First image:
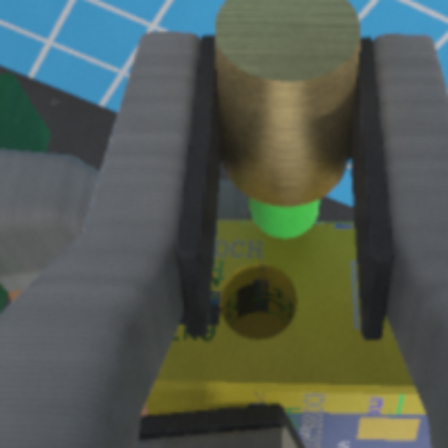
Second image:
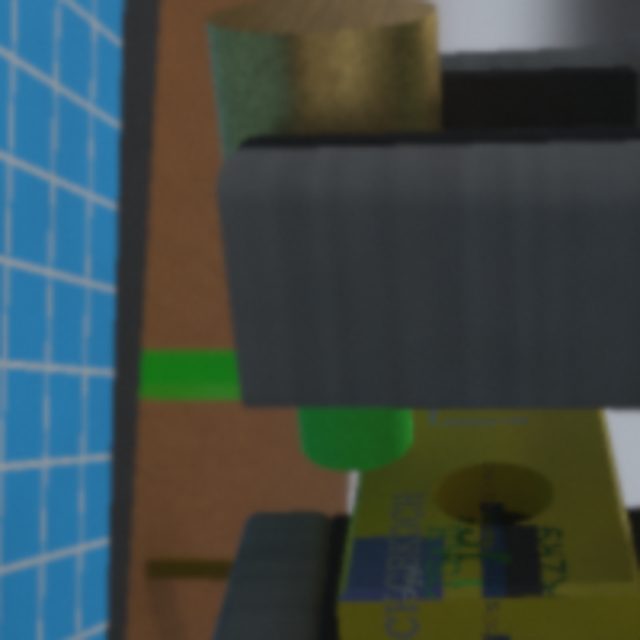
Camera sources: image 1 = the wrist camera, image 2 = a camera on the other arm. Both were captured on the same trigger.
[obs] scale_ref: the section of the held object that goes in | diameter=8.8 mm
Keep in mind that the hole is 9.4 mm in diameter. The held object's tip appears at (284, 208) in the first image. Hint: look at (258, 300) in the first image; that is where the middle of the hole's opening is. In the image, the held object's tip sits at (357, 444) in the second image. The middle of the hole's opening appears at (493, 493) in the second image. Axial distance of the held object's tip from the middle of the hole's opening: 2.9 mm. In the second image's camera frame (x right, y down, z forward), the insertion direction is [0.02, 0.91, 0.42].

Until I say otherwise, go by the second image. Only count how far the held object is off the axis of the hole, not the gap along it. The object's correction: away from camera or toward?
Toward the camera.
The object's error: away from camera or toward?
Away from the camera.
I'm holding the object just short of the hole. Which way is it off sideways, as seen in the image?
Left.
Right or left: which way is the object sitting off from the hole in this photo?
left
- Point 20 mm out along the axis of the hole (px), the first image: (257, 203)
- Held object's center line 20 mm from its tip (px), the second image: (337, 199)
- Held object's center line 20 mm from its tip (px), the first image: (286, 106)
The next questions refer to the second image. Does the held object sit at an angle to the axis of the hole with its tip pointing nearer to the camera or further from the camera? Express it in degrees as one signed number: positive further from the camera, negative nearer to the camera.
-0.1
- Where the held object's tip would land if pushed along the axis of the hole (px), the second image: (359, 476)
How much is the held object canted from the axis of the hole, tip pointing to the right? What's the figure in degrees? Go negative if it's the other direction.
+0.3
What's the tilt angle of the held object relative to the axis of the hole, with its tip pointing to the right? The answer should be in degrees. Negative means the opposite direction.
+0.3
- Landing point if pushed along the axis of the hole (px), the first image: (284, 221)
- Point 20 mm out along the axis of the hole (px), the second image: (488, 248)
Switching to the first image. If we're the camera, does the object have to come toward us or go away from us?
toward us
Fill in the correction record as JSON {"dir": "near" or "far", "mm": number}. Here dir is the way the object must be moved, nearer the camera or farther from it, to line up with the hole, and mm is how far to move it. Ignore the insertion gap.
{"dir": "near", "mm": 10.5}
